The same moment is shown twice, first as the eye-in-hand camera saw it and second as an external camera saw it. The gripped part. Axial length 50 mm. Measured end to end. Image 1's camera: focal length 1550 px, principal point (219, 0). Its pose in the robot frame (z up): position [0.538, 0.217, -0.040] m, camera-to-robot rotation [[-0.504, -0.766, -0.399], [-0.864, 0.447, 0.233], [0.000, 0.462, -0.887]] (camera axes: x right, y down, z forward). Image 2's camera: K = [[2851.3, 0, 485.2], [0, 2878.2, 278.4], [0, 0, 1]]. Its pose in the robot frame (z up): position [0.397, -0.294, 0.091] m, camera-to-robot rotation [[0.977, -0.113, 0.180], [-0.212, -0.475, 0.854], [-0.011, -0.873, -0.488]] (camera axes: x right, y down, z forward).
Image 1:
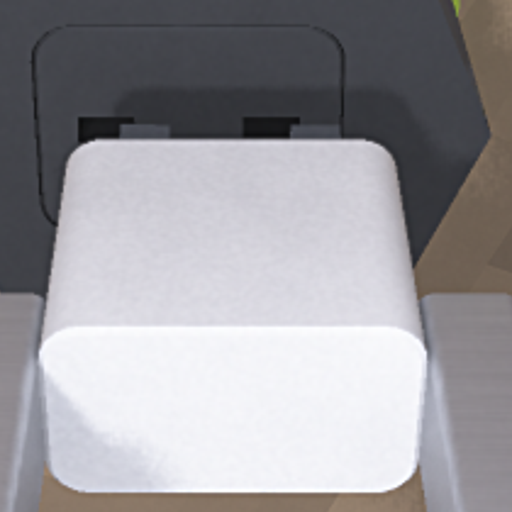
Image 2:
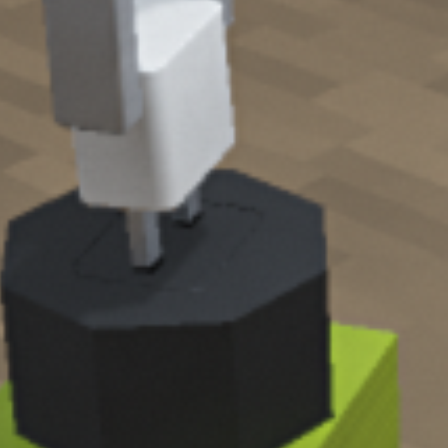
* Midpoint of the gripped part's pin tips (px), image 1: (230, 135)
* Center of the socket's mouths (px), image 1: (189, 134)
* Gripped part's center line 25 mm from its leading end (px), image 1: (231, 258)
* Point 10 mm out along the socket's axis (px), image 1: (187, 176)
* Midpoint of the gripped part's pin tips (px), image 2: (167, 238)
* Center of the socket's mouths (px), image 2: (168, 242)
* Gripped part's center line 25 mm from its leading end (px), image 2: (155, 136)
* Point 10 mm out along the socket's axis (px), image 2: (165, 202)
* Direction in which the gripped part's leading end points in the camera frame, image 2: [0.05, 0.88, 0.47]
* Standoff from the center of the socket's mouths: 4.1 mm
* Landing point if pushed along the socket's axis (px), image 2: (168, 254)
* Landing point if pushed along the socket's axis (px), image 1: (230, 118)
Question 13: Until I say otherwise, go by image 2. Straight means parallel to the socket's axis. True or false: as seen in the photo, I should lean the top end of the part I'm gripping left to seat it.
False
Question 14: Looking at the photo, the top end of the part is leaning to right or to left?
left
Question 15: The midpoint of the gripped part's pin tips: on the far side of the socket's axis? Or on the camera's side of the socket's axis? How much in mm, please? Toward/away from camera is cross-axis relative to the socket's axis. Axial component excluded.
6.0 mm to the camera's side
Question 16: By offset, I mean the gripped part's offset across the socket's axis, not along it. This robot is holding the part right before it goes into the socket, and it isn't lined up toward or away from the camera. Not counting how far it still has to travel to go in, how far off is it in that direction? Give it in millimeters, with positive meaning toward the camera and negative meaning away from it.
+6.0 mm
